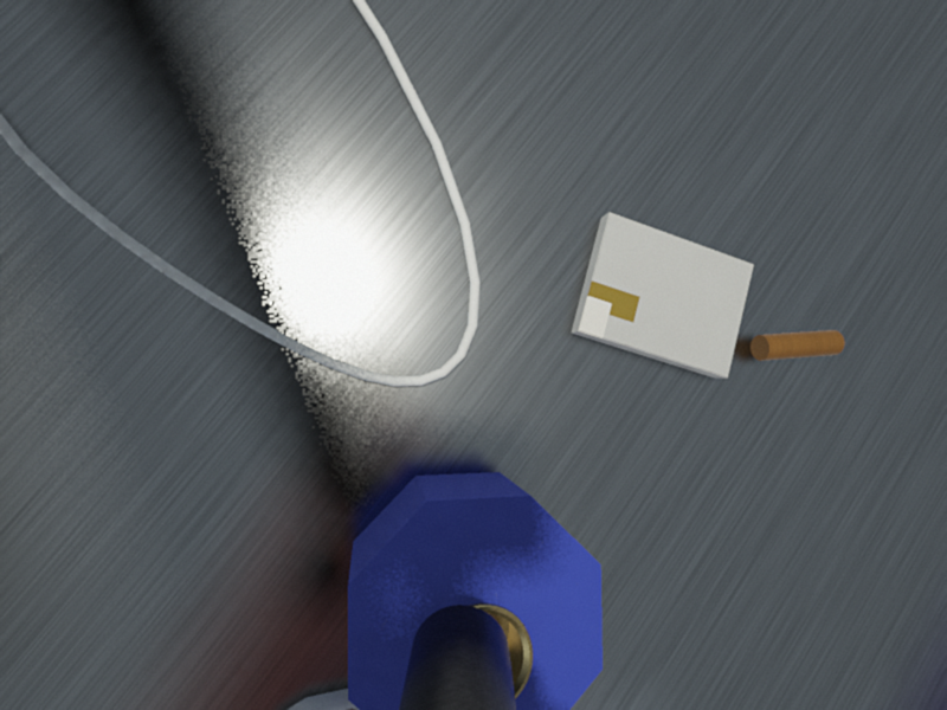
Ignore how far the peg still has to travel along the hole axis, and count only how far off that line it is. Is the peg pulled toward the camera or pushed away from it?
pulled

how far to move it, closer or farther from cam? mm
farther, 11 mm

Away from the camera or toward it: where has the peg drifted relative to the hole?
Toward it

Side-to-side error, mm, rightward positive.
-5 mm

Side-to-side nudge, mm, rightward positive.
5 mm

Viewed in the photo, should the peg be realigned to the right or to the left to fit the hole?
Right

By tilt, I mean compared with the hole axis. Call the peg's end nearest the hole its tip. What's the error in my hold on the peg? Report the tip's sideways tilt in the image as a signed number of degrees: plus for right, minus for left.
11°

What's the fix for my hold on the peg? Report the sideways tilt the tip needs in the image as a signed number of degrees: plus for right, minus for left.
-11°
